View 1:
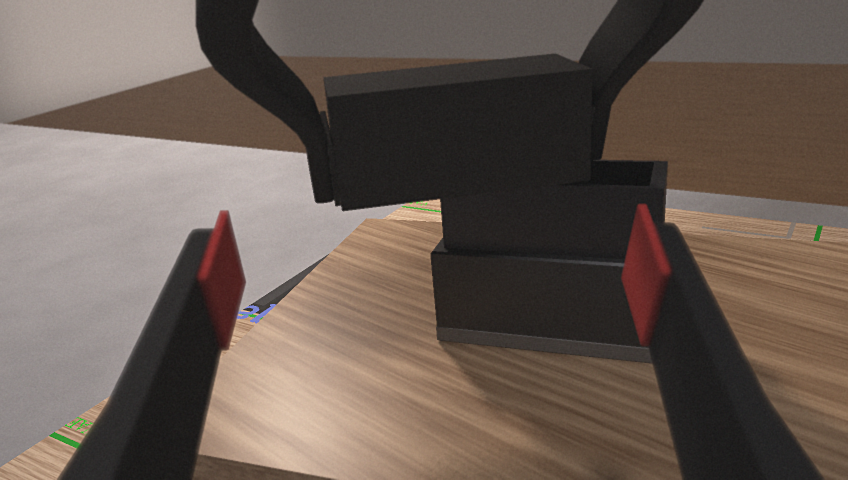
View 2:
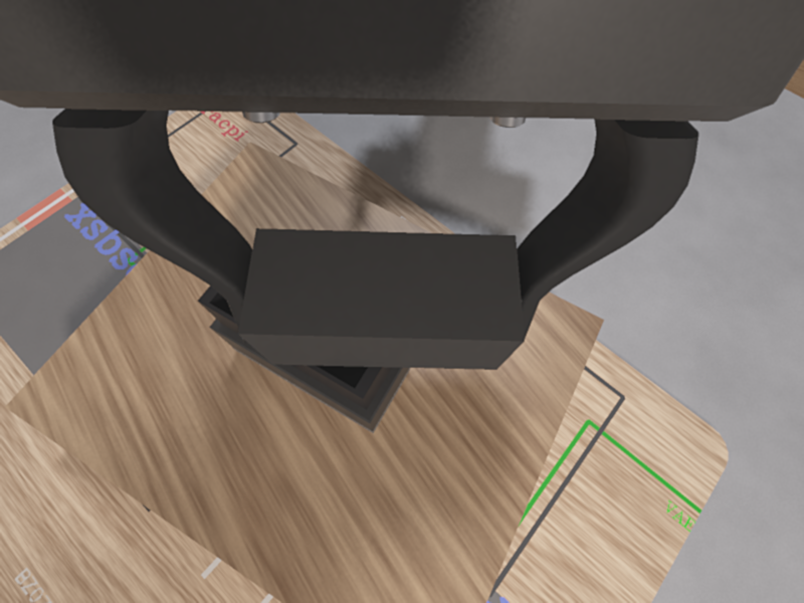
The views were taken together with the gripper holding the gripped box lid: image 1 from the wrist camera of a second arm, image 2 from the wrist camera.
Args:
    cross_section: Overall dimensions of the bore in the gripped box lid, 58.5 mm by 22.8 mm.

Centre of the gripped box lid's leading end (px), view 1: (457, 180)
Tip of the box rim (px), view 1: (553, 171)
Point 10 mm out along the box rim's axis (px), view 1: (552, 134)
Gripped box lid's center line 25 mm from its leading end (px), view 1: (452, 84)
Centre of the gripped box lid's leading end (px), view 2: (386, 322)
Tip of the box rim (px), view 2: (298, 317)
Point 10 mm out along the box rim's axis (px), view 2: (291, 304)
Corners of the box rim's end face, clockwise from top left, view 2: (242, 246), (401, 334), (363, 399), (197, 300)
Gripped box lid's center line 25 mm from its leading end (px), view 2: (384, 287)
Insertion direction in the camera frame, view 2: [-0.03, 0.37, 0.93]
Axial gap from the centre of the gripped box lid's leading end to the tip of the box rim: 1 mm
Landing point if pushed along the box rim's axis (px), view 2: (386, 323)
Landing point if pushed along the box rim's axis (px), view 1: (457, 183)
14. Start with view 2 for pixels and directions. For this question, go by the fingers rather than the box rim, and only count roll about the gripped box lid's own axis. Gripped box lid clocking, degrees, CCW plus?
-2°
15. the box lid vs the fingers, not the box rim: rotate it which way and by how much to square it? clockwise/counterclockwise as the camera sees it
counterclockwise, 2°
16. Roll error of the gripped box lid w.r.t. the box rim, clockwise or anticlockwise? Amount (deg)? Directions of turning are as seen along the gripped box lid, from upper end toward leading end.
Anticlockwise, 29°
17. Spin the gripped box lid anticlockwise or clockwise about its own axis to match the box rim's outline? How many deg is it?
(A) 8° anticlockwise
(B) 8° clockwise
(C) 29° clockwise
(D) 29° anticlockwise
C
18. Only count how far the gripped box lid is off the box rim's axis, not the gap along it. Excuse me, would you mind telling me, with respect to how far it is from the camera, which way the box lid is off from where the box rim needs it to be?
Too near the camera
